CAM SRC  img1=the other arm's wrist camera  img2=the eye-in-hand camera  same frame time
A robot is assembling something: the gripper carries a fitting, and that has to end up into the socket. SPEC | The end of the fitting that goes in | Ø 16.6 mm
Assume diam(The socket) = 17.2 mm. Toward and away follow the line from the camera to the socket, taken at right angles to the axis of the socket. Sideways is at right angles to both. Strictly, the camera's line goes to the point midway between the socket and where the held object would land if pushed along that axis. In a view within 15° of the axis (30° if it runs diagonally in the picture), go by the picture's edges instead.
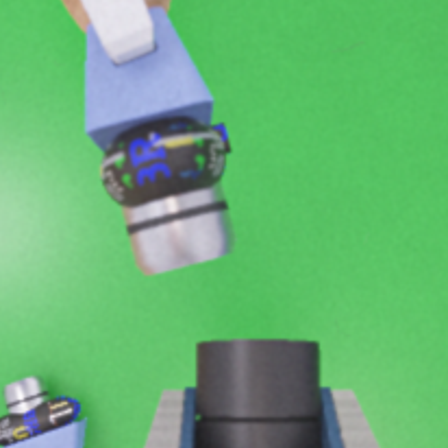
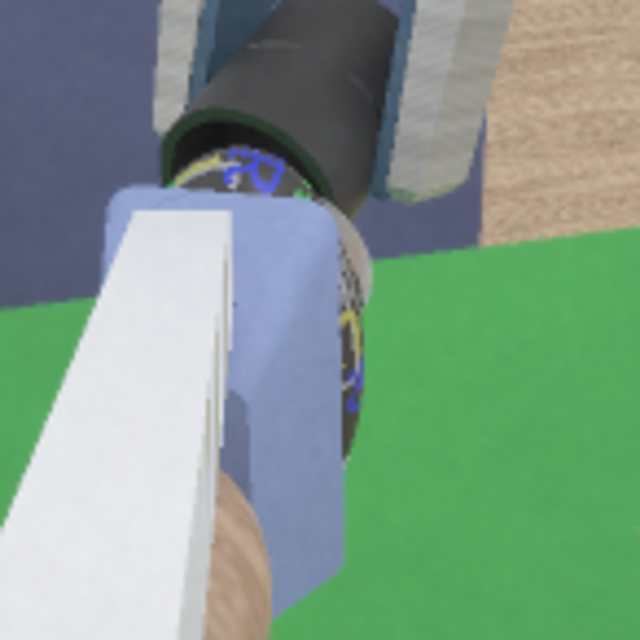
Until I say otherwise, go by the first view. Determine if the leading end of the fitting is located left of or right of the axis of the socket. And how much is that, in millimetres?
left, 10.9 mm
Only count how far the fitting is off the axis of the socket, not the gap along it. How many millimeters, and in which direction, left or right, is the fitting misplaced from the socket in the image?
10.9 mm, left
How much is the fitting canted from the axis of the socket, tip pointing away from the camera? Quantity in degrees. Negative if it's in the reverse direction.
11
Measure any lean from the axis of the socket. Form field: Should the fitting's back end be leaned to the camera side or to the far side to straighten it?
The back end should be leaned 11° to the far side.
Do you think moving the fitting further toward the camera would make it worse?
Yes
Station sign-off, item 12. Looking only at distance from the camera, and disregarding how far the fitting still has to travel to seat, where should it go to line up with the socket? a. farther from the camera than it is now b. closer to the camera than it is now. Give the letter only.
a
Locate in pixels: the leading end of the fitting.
[189, 264]
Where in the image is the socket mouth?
[257, 343]
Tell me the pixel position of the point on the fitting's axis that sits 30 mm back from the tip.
[142, 81]
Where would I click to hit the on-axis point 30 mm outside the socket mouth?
[256, 162]
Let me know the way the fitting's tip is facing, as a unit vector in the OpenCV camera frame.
[0.25, 0.97, -0.03]
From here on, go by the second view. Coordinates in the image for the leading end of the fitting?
[286, 257]
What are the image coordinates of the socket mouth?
[247, 192]
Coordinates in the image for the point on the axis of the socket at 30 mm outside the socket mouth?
[87, 392]
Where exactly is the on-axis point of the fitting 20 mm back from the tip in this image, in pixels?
[234, 378]
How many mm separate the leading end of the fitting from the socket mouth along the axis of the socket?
12.1 mm
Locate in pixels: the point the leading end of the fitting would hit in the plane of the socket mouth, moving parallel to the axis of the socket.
[344, 180]
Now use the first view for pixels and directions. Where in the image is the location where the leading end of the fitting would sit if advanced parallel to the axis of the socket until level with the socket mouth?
[188, 341]
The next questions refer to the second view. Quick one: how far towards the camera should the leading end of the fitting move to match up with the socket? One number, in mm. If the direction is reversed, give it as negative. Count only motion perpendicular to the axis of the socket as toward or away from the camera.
-9.8
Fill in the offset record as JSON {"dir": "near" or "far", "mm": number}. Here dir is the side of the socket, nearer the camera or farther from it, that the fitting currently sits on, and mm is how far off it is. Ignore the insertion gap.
{"dir": "near", "mm": 9.8}
